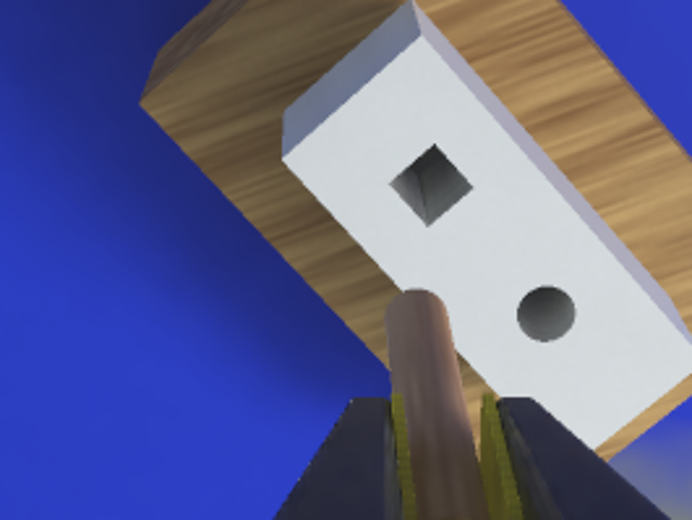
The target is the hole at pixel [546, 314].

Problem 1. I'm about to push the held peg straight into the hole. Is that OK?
Not yet. Move the held peg 10.7 mm right and 12.3 mm away from the camera. Then push it straight in.
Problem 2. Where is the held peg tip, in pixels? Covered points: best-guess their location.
(415, 316)
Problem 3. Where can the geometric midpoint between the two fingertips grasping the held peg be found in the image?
(440, 452)
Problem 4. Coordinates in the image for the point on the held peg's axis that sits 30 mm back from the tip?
(439, 468)
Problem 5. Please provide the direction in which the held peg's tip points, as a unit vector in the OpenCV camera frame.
[0.00, -0.39, 0.92]
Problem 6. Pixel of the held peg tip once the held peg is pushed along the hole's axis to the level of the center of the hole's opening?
(400, 221)
